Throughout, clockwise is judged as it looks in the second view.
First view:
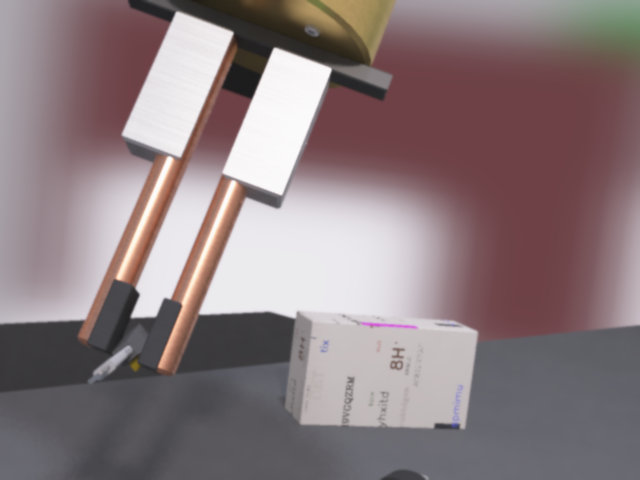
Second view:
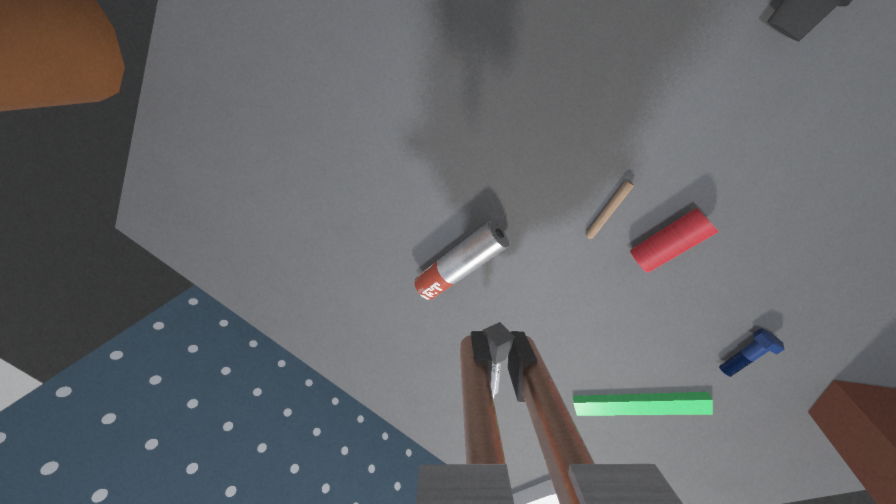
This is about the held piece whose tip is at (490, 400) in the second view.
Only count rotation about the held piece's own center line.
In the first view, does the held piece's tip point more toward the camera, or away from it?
Toward

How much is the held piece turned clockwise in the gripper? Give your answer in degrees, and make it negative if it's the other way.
-31
